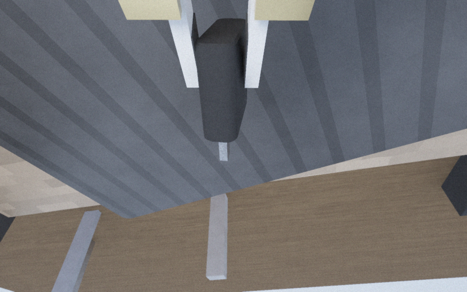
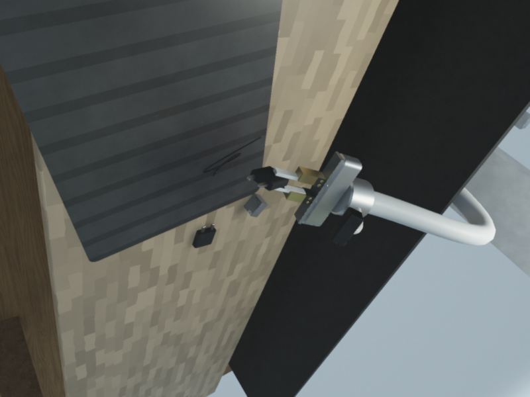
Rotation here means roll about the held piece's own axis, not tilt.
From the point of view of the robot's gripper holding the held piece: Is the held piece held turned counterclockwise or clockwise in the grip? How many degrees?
Clockwise, 9°

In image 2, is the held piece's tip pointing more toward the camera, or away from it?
Toward
